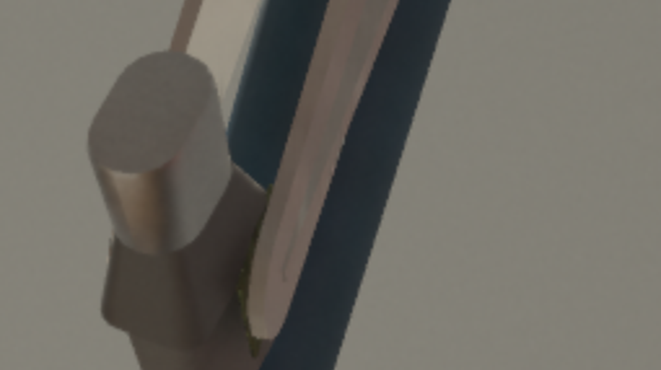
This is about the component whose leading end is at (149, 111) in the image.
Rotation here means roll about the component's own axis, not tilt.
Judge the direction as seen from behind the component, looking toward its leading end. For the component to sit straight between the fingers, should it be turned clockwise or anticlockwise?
clockwise

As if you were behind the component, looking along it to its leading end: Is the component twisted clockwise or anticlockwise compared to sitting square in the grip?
anticlockwise

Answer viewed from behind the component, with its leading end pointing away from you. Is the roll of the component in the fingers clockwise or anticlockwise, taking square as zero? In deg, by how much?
anticlockwise, 11 degrees
